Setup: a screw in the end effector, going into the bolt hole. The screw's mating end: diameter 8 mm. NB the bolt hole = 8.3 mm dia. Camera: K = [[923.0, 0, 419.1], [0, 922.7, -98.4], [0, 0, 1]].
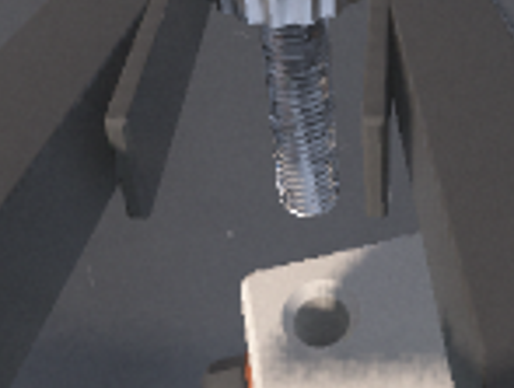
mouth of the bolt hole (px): [321, 314]
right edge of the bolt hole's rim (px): [349, 309]
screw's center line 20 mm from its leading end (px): [299, 80]
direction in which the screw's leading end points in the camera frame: [0.00, 0.85, 0.53]

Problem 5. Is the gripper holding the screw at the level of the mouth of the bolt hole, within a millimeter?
no
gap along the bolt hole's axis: 26.0 mm
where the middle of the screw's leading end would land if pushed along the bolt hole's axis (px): [320, 314]

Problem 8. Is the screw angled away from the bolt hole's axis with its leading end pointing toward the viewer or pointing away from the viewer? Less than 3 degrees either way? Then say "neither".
neither
